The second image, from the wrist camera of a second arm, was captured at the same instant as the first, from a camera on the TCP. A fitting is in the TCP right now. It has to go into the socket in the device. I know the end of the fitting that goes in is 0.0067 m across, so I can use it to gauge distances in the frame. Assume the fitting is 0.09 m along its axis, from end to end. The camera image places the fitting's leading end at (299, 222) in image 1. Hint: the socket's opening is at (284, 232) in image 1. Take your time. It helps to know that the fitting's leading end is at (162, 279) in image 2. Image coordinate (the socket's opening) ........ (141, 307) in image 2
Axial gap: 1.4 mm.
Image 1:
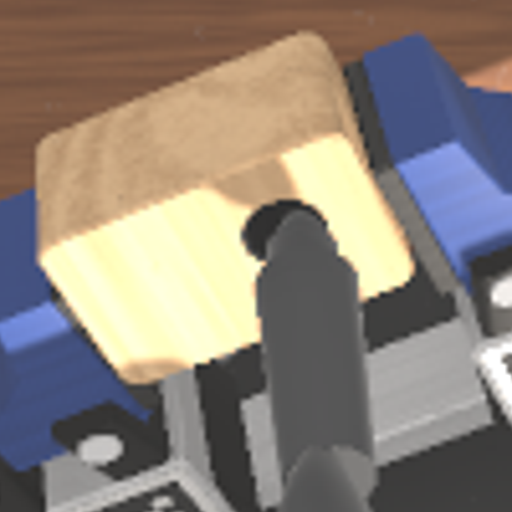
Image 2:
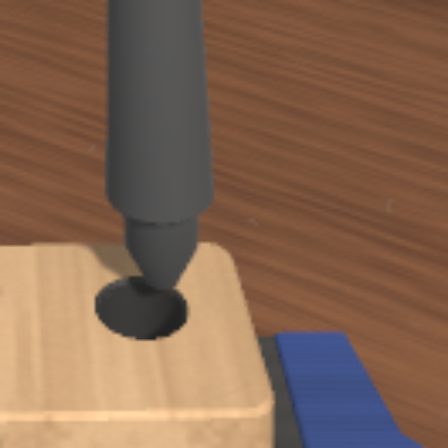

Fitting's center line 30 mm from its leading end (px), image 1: (327, 468)
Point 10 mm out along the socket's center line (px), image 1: (297, 306)
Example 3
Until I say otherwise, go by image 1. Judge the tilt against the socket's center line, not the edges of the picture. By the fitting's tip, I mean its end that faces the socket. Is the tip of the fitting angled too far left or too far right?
Too far right
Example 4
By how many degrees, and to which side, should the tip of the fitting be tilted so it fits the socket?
3° to the left
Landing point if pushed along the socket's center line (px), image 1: (297, 212)
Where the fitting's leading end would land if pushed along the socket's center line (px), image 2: (162, 293)
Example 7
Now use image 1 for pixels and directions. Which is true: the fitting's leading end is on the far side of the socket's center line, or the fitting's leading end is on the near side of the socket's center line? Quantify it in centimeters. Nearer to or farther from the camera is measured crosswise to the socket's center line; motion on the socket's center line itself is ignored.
Near side, 0.23 cm
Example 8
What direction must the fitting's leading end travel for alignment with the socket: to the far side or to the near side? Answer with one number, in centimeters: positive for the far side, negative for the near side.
+0.23
